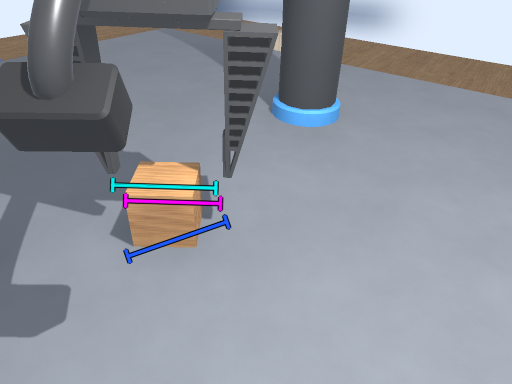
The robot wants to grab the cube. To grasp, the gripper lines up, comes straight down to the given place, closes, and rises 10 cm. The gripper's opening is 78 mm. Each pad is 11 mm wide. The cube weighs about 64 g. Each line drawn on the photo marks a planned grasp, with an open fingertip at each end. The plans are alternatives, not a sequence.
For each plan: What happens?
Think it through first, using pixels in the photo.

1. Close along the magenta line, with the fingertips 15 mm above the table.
Open fingertips: (125, 200) and (220, 203)
Way in: clear.
The fingers overlap it by 32 mm from their tips.
Width at the pads: 46 mm
Once gripped, the pads press on it head-on.
Weight: about 64 g
Center of mass: (167, 203), 14 mm horizontally from the middle of where it's gripped
The pads can hold that.
Answer: It's held firmly, and lifts cleanly.

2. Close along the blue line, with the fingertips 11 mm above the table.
Open fingertips: (127, 256) and (226, 221)
Way in: clear.
The fingers overlap it by 36 mm from their tips.
They meet a corner or a slope.
That's too steep for friction to hold.
Answer: It slips out of the fingers as they lift.
